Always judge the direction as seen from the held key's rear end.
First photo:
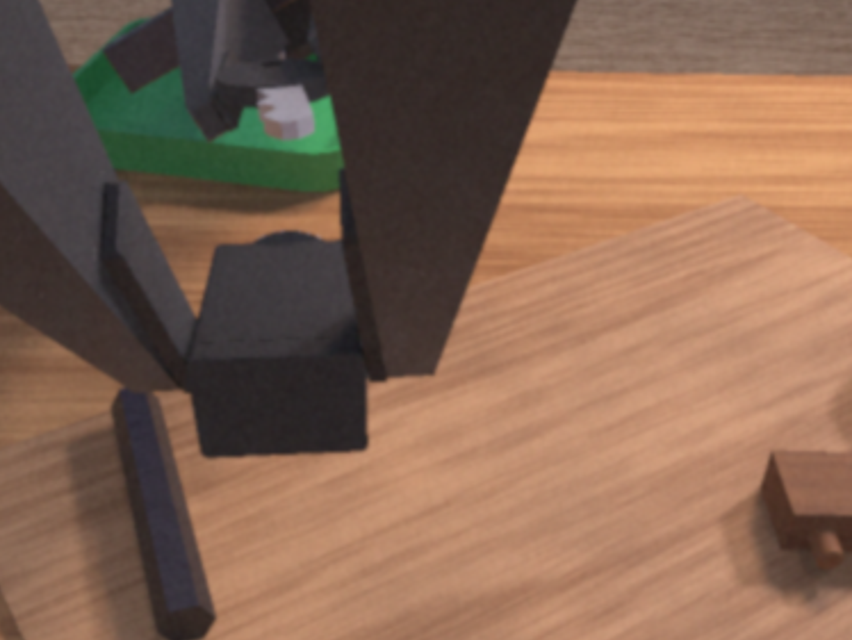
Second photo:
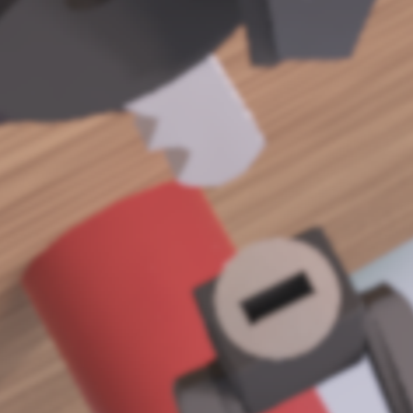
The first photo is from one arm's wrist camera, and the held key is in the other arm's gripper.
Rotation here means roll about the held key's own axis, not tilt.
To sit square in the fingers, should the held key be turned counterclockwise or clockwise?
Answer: Clockwise
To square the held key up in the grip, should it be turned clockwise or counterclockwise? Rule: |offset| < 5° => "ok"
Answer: Clockwise
